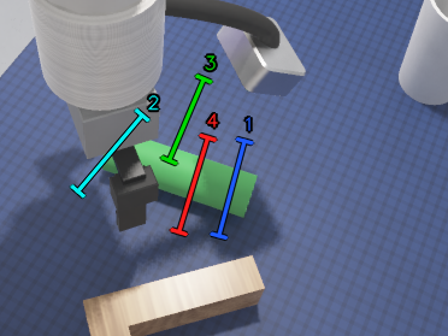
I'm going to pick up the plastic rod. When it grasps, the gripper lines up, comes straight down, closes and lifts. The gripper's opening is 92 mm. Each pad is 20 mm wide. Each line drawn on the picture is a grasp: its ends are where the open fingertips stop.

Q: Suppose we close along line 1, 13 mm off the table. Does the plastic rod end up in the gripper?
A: Yes
